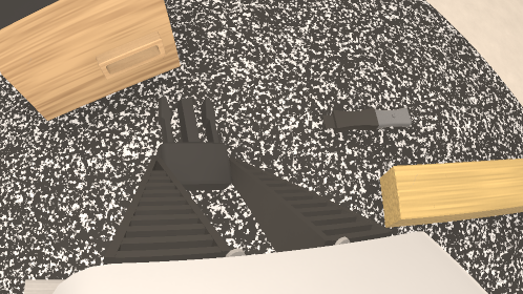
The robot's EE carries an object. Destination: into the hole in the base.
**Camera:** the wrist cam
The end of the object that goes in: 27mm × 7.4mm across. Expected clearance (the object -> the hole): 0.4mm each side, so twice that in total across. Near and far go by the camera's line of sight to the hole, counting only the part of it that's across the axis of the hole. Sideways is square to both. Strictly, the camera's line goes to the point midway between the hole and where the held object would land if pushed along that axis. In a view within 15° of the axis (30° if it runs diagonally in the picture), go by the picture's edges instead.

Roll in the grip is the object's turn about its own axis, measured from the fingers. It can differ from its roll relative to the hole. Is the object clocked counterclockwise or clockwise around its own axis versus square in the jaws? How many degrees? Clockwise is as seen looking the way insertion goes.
0.0°
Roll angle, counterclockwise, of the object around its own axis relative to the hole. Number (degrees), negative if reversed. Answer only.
-23.0
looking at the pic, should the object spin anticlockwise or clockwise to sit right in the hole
anticlockwise
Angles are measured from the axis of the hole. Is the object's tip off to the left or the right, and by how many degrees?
The right, 12.3°
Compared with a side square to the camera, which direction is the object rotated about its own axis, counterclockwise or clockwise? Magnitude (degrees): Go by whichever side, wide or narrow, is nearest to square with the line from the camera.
Clockwise, 21.8°
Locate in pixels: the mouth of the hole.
(133, 60)
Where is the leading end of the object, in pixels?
(184, 101)
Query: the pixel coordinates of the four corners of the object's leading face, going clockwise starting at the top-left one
(161, 96), (210, 98), (205, 106), (157, 105)
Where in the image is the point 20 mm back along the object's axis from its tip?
(190, 140)
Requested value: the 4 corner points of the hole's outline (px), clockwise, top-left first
(105, 66), (157, 44), (160, 54), (110, 75)
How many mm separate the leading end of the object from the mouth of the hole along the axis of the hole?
29 mm
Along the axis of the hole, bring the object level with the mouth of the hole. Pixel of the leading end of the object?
(162, 56)
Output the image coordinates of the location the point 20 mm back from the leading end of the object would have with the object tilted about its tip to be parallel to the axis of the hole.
(200, 137)
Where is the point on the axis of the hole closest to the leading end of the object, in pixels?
(153, 106)
